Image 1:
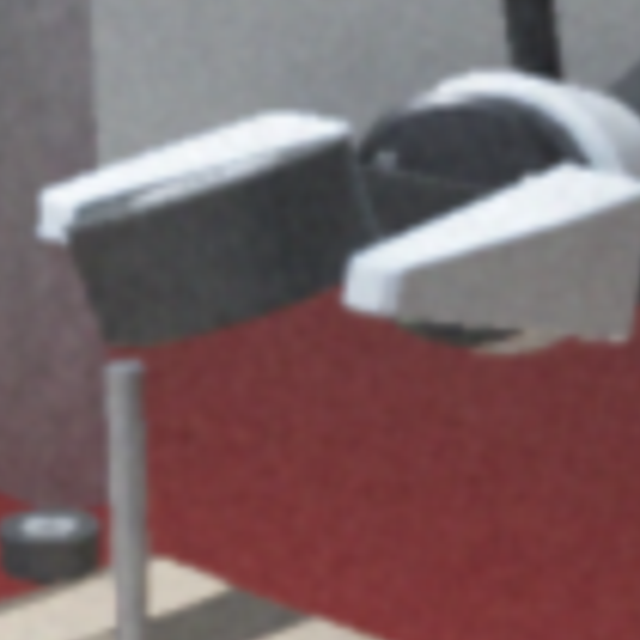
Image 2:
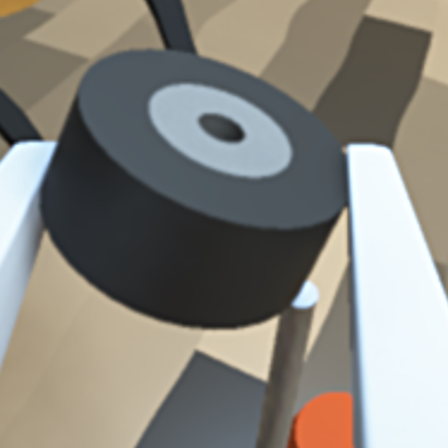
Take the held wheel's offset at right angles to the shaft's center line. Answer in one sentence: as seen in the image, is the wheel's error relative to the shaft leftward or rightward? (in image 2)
Its error is leftward.

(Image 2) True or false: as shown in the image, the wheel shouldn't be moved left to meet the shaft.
True

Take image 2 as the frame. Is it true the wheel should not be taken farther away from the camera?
No

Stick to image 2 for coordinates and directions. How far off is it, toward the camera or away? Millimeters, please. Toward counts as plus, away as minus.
+1.0 mm

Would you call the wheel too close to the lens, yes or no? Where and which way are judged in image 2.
Yes

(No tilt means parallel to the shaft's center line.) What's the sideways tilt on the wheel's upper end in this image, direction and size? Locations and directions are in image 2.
Right, 15°

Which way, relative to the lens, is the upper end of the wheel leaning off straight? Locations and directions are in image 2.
Away from the lens
